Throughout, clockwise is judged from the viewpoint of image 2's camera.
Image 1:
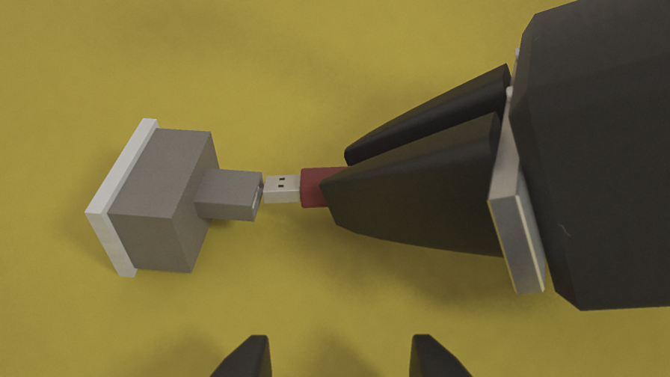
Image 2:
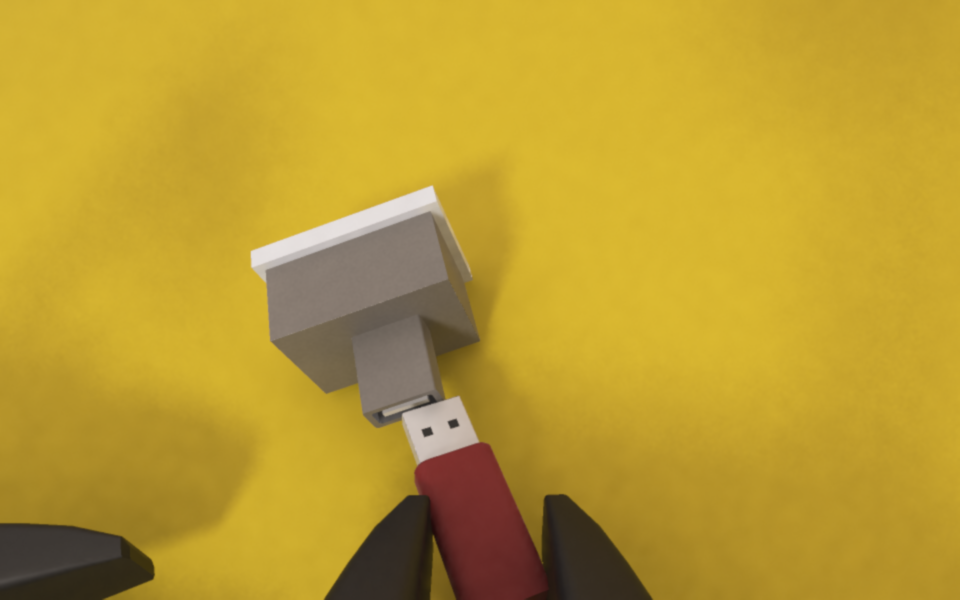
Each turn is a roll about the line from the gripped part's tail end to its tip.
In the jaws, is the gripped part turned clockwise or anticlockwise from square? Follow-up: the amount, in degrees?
4 degrees clockwise
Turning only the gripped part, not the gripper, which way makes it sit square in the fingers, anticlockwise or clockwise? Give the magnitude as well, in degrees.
4 degrees anticlockwise
